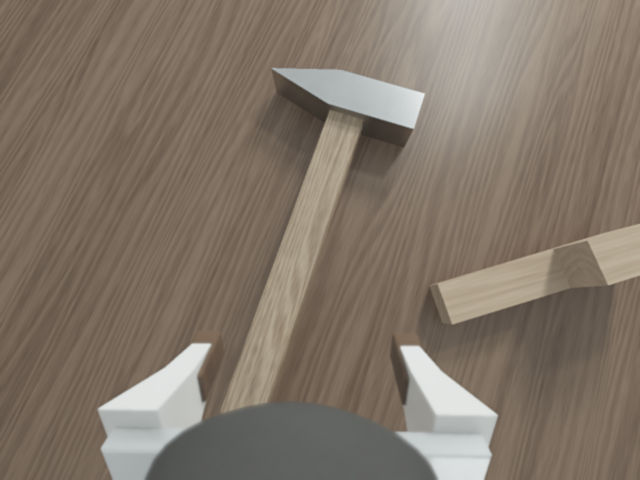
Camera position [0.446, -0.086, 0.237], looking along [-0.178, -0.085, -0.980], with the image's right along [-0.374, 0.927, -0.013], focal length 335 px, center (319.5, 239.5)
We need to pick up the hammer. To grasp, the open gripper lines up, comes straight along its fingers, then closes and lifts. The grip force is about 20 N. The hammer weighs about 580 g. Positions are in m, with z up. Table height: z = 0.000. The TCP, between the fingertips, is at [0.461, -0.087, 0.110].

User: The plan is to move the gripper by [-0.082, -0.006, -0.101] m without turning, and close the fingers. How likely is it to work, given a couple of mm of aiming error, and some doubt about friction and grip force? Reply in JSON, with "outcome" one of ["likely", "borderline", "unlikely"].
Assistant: {"outcome": "unlikely"}

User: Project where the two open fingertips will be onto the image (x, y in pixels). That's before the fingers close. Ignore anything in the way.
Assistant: [306, 212] and [393, 213]

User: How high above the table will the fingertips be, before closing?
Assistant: 0.009 m
